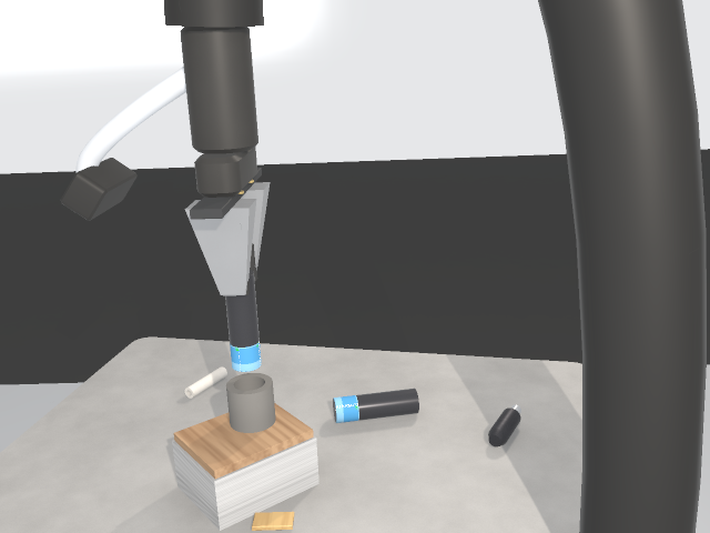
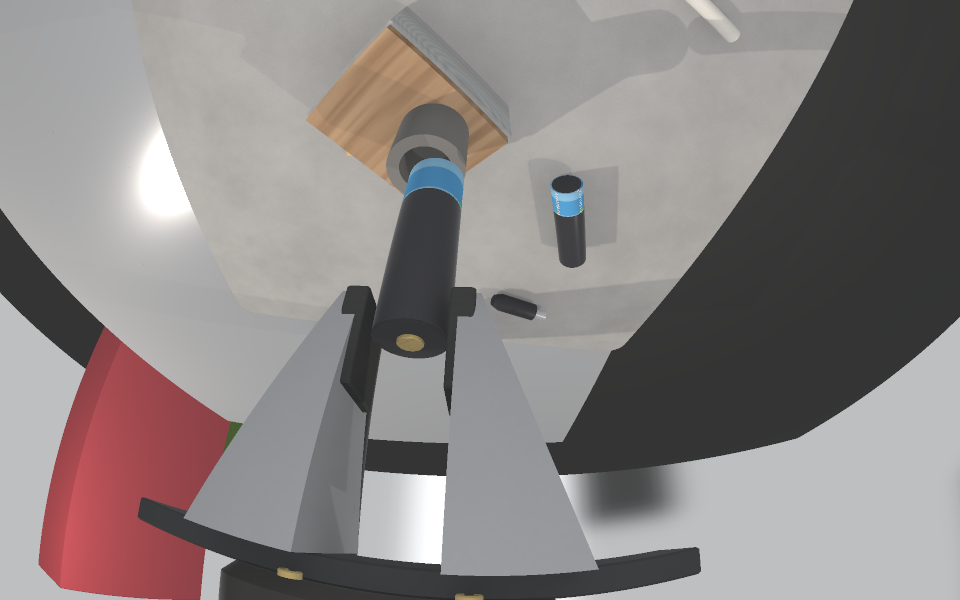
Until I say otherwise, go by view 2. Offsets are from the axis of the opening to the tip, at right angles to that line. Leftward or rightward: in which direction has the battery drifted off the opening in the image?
Rightward

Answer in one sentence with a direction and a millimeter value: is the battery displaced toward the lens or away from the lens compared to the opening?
It is displaced 3.5 mm toward the lens.

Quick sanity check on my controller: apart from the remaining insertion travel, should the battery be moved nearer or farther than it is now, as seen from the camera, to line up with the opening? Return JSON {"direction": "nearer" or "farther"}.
{"direction": "farther"}
